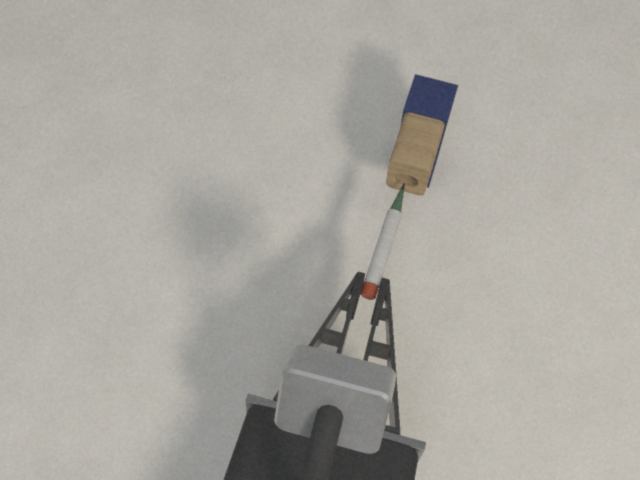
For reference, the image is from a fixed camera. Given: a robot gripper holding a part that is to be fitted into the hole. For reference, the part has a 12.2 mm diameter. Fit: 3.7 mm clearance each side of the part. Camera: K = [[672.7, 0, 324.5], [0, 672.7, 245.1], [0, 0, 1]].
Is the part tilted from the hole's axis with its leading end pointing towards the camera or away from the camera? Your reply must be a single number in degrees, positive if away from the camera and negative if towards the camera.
1
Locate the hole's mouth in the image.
(405, 180)
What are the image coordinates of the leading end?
(404, 183)
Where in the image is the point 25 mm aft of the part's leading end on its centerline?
(395, 209)
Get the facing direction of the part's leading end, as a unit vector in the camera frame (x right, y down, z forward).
[0.31, -0.87, 0.38]
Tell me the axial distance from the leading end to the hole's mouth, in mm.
2.7
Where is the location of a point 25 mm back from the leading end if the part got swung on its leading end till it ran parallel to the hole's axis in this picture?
(396, 209)
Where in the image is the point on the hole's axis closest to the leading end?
(405, 183)
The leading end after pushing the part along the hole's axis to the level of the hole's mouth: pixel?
(405, 180)
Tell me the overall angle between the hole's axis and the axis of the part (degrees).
1
